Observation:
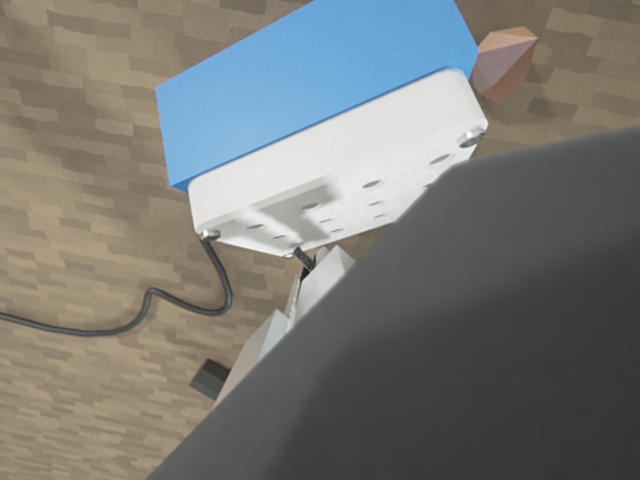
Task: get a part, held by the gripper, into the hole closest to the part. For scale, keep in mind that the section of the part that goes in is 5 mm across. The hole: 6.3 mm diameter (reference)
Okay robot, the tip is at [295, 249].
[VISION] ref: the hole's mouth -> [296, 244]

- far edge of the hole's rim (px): [297, 246]
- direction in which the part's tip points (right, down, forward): [-0.69, -0.69, 0.22]
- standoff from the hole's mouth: 2.1 mm

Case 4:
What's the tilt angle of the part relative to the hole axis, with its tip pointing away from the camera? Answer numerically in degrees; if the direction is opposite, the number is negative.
4.4

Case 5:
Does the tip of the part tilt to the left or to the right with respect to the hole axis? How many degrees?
left, 28.9 degrees

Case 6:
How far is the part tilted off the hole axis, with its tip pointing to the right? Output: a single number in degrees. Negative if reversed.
-28.9
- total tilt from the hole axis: 29.2 degrees
